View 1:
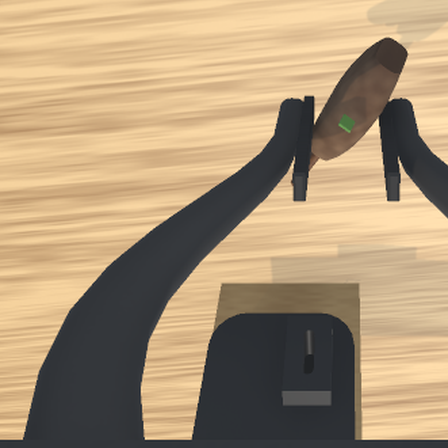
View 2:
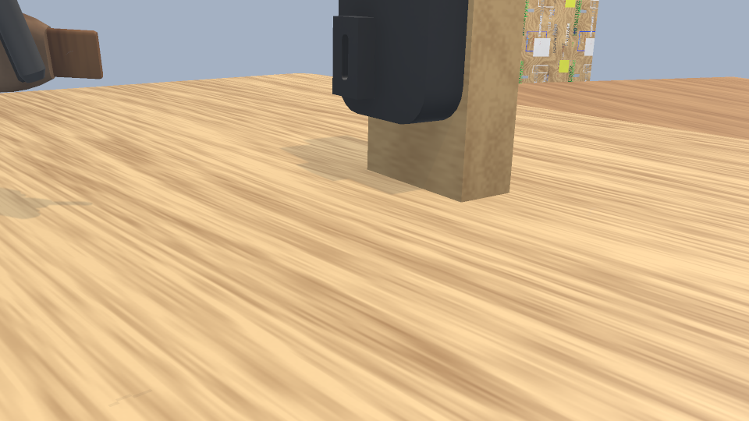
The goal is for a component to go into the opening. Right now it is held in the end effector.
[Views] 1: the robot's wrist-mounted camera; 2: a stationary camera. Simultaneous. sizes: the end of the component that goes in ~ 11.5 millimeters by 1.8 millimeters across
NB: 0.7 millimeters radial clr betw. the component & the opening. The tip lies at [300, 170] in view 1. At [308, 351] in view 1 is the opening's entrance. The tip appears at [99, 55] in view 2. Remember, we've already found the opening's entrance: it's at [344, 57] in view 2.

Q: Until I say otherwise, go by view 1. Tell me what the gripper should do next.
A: Tilt the component's rear end 31° to the left and 5° away from the viewer, pivoting on its tip. Twist it 17° anticlockwise, as seen from its rear end. Move the component 2.4 mm away from the viewer. Then slide it straight in.

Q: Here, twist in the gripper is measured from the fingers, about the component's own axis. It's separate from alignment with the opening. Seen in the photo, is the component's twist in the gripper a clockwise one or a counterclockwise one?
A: It's a clockwise twist.
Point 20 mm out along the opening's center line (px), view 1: [306, 303]
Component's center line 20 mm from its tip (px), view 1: [347, 112]
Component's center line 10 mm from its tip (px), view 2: [54, 52]
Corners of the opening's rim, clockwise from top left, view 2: [341, 33], [348, 34], [347, 80], [341, 79]
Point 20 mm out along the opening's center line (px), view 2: [283, 59]
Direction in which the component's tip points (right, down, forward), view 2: [0.99, 0.03, 0.11]
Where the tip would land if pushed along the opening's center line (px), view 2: [344, 48]
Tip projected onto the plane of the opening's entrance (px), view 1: [308, 359]

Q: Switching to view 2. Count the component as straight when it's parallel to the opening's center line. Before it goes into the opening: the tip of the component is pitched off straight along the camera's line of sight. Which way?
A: Toward the lens

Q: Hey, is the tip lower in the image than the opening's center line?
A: No

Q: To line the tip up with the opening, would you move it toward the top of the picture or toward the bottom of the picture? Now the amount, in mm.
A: 2.4 mm down
